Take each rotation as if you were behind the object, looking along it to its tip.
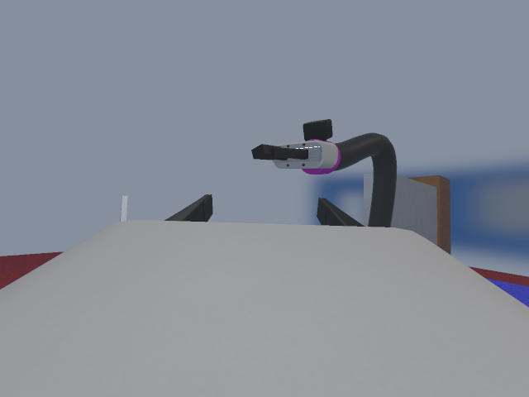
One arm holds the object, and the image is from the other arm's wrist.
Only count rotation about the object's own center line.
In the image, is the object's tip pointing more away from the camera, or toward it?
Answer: toward
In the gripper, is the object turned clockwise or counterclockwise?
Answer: clockwise
